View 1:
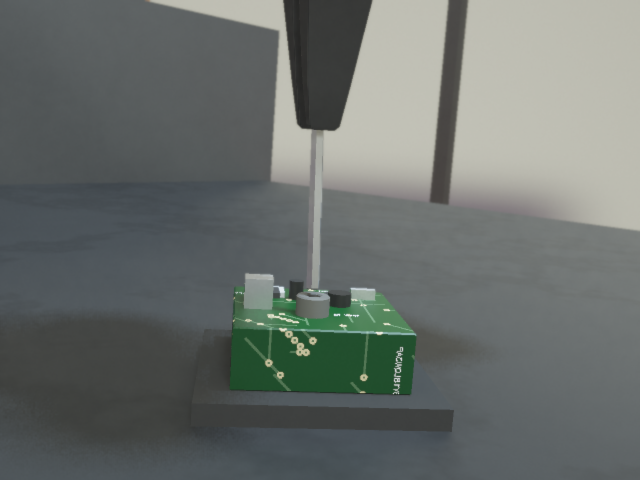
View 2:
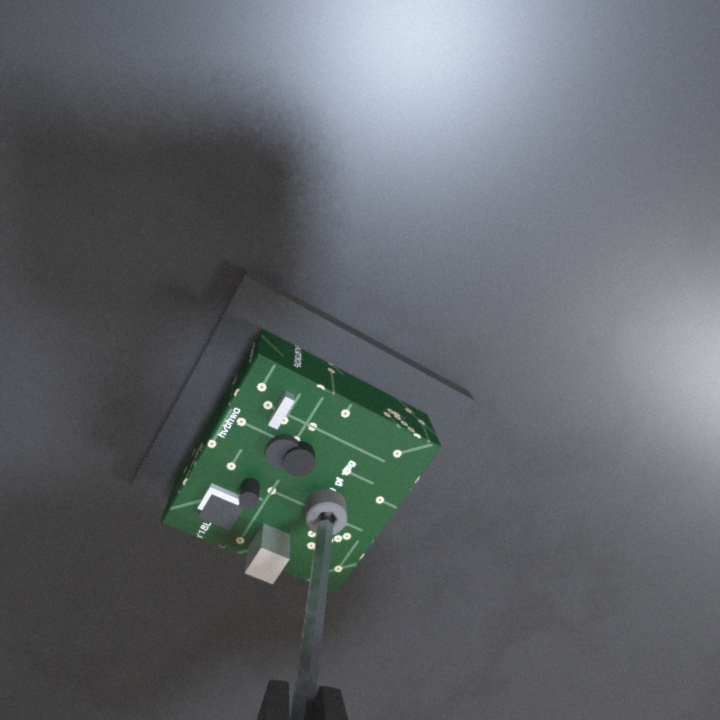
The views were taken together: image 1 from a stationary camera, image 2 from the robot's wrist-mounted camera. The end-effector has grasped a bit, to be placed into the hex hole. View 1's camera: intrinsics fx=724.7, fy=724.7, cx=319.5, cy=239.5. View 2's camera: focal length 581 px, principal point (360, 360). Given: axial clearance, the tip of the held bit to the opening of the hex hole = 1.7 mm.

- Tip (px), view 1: (312, 288)
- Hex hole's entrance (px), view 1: (313, 295)
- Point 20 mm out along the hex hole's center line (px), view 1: (318, 223)
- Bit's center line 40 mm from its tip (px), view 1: (317, 143)
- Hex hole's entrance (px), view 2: (326, 520)
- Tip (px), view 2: (325, 525)
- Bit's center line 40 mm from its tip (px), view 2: (306, 680)
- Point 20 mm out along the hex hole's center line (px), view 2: (330, 585)
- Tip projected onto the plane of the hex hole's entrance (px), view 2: (325, 521)
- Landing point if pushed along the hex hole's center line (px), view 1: (312, 294)

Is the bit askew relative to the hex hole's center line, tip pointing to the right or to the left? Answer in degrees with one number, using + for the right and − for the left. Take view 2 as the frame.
6.4

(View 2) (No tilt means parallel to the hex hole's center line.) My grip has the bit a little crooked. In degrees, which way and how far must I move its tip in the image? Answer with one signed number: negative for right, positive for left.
6.4°

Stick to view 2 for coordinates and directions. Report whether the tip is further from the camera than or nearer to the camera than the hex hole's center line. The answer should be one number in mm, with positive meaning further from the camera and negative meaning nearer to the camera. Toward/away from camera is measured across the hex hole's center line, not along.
0

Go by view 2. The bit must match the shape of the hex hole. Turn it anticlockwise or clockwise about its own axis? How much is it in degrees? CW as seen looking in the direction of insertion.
Clockwise, 14.8°

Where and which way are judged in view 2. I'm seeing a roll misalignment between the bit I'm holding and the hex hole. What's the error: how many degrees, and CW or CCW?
14.8° CCW

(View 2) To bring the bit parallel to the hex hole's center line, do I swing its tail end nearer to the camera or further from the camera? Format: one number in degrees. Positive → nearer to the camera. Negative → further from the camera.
-2.5

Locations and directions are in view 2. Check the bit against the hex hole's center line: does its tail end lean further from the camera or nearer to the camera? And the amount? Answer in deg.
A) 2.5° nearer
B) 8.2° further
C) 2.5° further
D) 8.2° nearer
A

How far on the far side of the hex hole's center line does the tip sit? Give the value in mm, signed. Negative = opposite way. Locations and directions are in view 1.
0
